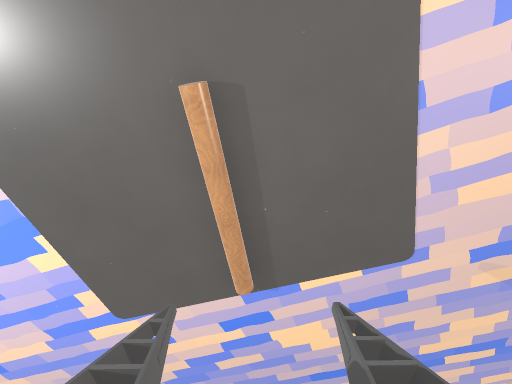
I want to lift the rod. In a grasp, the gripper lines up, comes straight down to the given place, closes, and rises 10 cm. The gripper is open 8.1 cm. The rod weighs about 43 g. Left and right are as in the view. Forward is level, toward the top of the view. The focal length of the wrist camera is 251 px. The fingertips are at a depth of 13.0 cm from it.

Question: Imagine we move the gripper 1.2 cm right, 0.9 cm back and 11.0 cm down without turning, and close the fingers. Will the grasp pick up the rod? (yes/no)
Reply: no

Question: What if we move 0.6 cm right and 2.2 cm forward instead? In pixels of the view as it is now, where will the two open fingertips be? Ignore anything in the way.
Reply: (182, 278) and (351, 276)

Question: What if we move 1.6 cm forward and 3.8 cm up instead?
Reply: (140, 373) and (368, 369)
